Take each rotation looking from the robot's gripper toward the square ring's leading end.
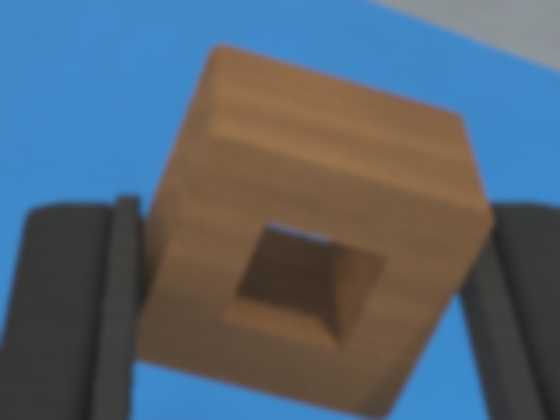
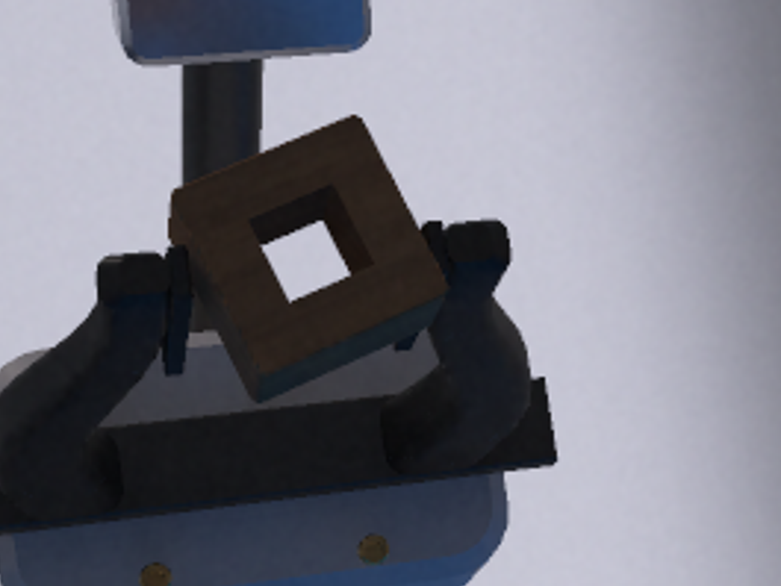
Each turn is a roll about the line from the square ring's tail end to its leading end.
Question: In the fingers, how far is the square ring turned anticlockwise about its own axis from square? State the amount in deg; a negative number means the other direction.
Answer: -19

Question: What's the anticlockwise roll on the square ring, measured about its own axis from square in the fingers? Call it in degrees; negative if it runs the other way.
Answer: -19
